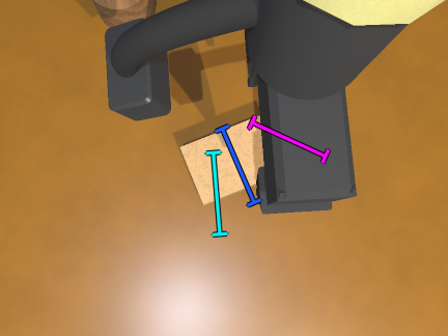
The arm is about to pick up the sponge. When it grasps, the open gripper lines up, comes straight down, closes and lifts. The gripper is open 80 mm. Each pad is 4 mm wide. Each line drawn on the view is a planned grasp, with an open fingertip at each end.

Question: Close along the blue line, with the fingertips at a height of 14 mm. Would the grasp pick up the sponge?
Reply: Yes
